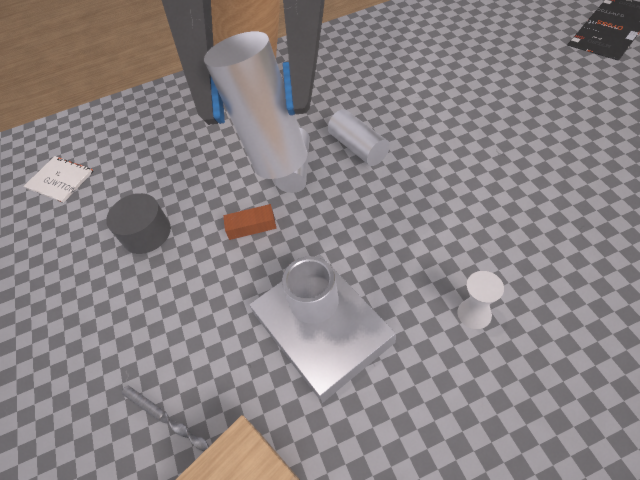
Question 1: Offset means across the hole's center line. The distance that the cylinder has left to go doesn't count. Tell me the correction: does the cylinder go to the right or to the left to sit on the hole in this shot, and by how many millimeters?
To the left, 1 millimeter
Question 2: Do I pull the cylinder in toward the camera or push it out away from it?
Pull it in toward the camera, 5 mm.
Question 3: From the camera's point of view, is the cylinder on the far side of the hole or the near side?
The far side
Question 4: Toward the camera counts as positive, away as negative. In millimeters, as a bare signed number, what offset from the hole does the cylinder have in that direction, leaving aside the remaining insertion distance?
-5
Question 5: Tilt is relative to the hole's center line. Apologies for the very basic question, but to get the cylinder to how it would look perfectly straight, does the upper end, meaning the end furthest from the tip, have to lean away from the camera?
No
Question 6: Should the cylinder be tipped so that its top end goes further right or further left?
right
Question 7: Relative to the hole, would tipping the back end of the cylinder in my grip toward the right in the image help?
Yes
